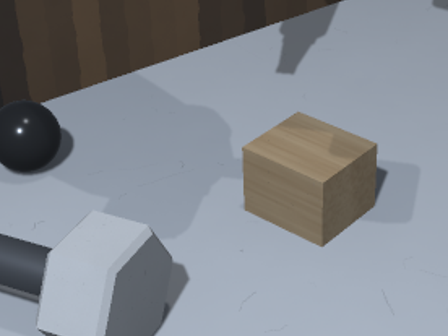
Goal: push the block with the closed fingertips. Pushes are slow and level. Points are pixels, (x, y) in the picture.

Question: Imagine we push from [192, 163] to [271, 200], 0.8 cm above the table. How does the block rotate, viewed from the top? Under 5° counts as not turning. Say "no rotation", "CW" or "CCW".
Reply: CCW
